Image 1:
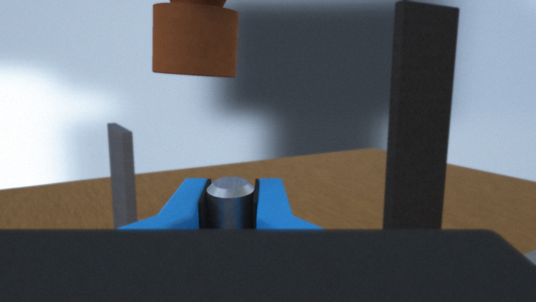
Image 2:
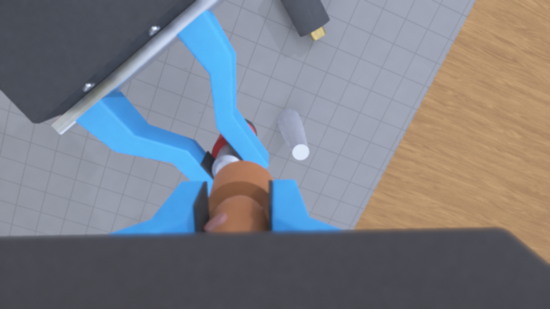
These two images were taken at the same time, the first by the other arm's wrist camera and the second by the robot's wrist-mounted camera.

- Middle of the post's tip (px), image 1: (230, 182)
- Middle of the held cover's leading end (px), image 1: (194, 74)
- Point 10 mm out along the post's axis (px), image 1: (229, 149)
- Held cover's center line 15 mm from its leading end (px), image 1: (196, 18)
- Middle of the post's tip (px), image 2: (227, 171)
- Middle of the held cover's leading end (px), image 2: (243, 188)
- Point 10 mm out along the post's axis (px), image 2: (225, 179)
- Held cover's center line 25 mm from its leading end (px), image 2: (239, 225)
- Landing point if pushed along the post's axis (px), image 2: (248, 164)
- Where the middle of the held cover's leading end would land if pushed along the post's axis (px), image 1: (200, 179)
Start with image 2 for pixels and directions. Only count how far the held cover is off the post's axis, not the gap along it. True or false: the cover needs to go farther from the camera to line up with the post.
True
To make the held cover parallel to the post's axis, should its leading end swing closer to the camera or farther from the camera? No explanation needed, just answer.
Farther
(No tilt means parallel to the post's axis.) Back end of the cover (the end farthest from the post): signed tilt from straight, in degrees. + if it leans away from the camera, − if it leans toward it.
6°
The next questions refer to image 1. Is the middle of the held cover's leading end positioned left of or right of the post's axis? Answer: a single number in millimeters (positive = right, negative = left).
-8.8
